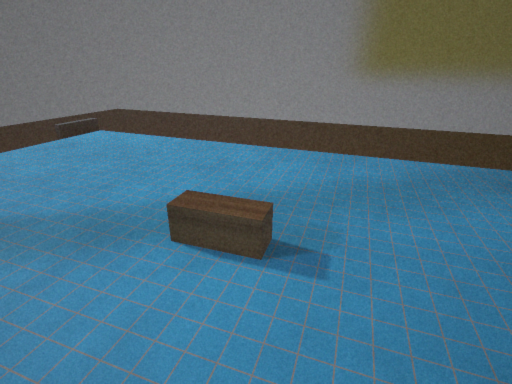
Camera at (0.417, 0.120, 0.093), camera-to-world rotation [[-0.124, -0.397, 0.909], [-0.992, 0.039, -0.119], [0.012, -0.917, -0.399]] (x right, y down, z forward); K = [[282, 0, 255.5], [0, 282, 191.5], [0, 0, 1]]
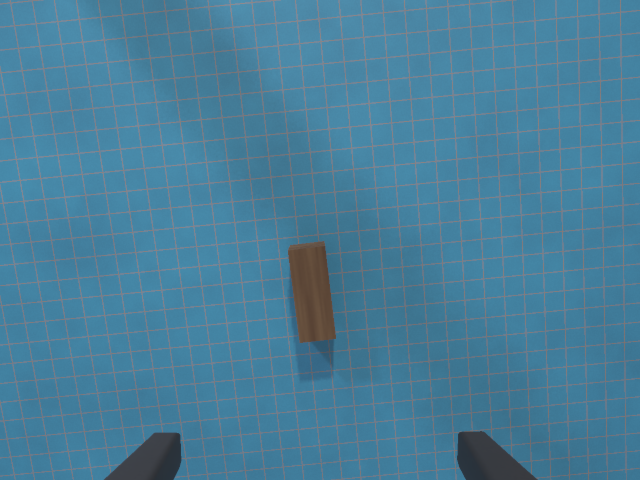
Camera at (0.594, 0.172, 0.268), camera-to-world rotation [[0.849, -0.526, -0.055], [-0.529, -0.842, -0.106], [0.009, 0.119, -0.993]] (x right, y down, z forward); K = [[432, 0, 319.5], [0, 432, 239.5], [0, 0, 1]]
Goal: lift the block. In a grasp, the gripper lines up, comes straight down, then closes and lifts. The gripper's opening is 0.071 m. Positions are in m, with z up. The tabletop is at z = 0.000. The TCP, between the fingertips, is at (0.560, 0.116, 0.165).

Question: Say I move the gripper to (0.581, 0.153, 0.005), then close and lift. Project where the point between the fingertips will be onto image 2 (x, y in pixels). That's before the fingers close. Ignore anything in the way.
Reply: (313, 226)

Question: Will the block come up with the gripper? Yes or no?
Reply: No

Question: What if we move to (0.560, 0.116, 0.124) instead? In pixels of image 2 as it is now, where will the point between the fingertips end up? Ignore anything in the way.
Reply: (318, 378)

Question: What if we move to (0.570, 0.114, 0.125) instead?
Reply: (344, 368)

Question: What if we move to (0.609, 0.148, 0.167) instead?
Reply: (420, 243)

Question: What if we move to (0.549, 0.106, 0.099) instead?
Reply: (307, 382)

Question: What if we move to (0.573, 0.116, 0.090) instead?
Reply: (344, 327)

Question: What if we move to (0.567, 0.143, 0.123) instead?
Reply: (292, 301)
